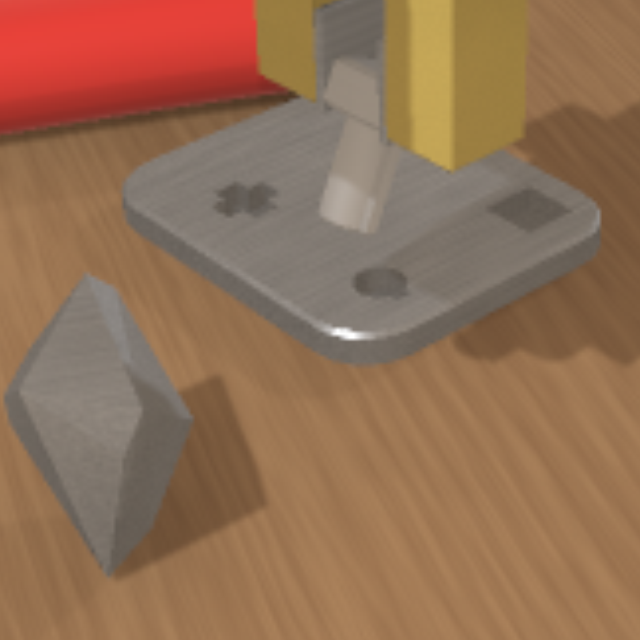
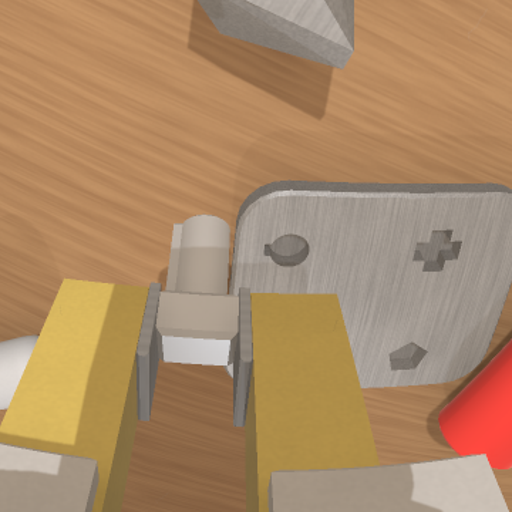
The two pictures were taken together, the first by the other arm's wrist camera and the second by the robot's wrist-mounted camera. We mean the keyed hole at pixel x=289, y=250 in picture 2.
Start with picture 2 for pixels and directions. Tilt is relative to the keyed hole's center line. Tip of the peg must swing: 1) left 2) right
1

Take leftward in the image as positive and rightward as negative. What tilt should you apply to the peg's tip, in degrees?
4°

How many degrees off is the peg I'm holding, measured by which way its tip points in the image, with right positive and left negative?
4°

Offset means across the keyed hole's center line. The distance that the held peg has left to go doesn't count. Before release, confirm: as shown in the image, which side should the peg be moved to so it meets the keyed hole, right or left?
Right

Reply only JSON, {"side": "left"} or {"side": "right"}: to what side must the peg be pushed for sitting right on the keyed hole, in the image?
{"side": "right"}

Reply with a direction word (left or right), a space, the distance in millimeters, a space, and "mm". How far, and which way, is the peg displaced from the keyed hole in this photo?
left 17.3 mm

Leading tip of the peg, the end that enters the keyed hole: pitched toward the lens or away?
Toward the lens

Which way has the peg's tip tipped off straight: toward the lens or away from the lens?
Toward the lens, by 23°.

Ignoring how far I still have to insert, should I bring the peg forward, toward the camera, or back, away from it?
I should bring it back.

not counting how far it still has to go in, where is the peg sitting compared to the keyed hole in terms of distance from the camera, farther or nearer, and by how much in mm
nearer, 28.6 mm

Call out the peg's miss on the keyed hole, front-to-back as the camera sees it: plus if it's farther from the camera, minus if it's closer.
-28.6 mm
